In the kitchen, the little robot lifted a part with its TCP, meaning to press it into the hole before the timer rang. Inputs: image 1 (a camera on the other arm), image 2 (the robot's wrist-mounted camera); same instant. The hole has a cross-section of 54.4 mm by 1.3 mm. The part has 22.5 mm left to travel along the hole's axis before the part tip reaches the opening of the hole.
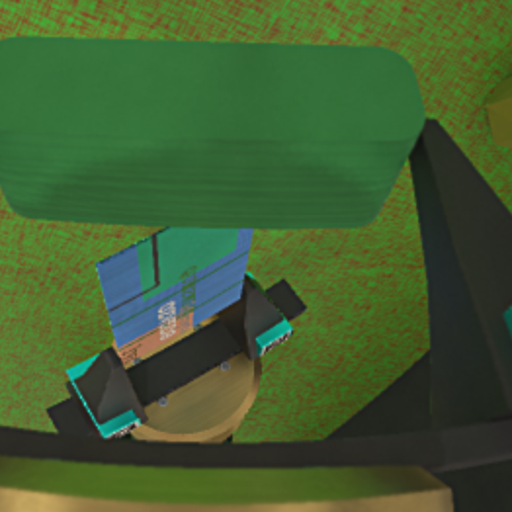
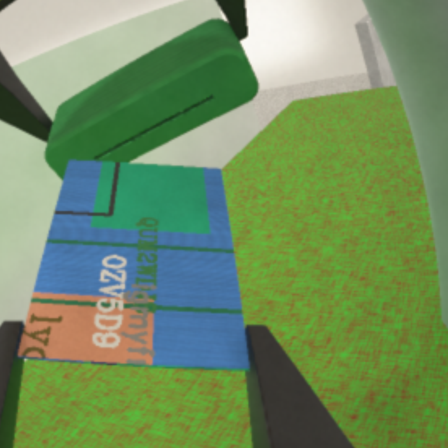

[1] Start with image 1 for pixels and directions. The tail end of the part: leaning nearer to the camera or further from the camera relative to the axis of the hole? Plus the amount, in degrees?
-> 4° nearer

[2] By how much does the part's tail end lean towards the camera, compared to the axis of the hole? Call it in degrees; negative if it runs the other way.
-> 4

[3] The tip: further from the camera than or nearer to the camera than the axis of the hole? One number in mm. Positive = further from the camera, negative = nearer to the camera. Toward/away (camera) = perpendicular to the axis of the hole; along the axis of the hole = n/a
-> -0.3

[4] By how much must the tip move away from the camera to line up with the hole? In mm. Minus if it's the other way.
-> 0.3

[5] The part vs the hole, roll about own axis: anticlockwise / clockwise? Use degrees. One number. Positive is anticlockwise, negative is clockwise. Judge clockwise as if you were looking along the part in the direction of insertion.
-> -35

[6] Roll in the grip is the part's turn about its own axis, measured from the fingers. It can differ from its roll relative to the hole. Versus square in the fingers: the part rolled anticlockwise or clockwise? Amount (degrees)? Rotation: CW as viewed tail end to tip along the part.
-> 1° clockwise

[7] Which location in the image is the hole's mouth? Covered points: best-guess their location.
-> (195, 175)

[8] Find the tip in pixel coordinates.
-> (183, 219)

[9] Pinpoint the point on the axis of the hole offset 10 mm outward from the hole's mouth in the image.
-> (195, 195)

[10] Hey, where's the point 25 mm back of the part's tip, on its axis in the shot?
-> (182, 261)

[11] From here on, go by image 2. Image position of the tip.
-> (144, 164)

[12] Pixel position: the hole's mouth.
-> (151, 128)

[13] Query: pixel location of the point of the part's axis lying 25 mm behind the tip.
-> (142, 206)

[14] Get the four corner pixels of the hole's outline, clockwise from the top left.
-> (95, 157), (210, 97), (212, 99), (97, 159)

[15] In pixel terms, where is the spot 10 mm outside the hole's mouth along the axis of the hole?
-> (152, 142)

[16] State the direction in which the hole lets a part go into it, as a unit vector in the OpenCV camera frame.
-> [-0.01, -0.72, 0.70]

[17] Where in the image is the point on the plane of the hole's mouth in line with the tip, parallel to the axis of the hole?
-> (144, 131)

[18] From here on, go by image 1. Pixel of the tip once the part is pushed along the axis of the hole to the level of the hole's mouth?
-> (183, 176)
